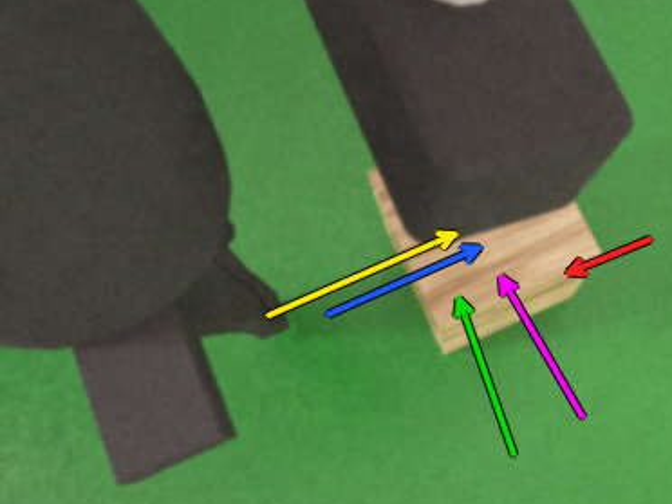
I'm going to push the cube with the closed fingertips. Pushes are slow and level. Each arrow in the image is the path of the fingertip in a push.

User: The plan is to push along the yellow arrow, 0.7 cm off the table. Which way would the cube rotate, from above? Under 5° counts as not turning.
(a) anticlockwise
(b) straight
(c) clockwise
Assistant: c
